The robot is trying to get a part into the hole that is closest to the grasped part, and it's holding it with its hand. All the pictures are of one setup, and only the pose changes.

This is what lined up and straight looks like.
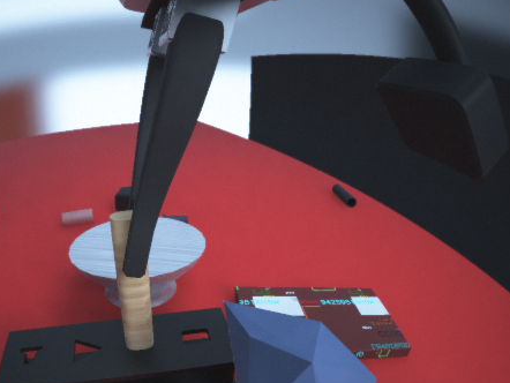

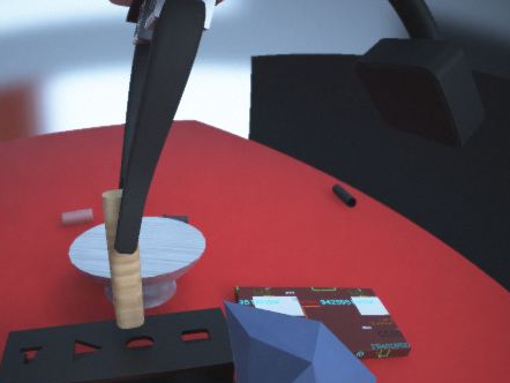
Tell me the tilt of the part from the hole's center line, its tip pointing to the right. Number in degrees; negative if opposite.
-1
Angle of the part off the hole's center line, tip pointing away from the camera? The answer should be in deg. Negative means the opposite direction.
2
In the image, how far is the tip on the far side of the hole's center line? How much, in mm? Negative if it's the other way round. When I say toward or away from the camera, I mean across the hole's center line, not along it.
7.3
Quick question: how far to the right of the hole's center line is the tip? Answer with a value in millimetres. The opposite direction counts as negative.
-2.9
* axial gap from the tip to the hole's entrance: 6.2 mm

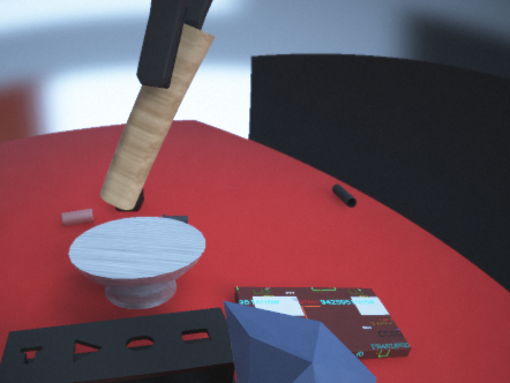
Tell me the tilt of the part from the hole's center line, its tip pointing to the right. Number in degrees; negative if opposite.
-22
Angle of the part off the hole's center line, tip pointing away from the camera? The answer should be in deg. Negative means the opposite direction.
14
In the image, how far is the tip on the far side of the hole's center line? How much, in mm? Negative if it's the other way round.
-3.1
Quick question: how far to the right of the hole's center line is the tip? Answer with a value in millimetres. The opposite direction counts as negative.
-2.6
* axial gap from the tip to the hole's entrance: 63.7 mm

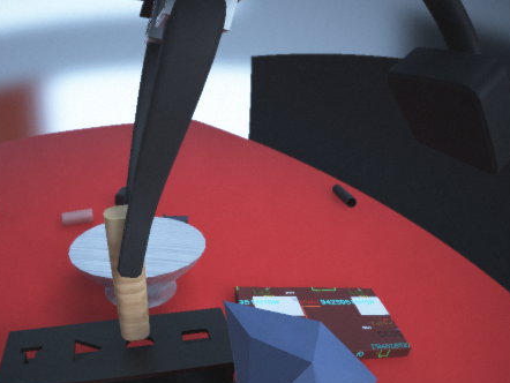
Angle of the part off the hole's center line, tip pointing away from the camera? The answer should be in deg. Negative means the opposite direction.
9
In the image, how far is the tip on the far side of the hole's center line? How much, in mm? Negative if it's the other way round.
1.3
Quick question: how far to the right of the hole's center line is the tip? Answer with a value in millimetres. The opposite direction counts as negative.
-1.3
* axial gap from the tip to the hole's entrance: 5.1 mm

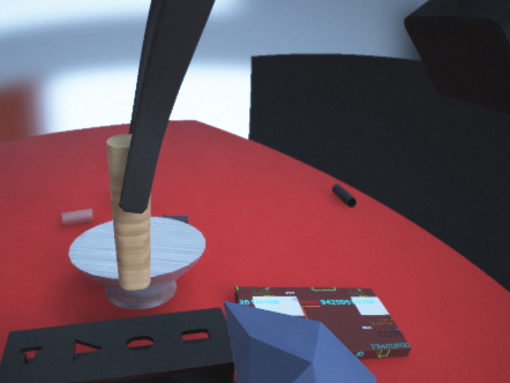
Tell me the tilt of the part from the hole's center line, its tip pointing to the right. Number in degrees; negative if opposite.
-1
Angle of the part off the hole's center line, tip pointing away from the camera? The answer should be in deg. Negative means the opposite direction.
16
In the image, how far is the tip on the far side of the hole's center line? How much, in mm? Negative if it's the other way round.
1.9
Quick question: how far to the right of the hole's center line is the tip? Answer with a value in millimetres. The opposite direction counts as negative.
0.5
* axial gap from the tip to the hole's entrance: 29.4 mm
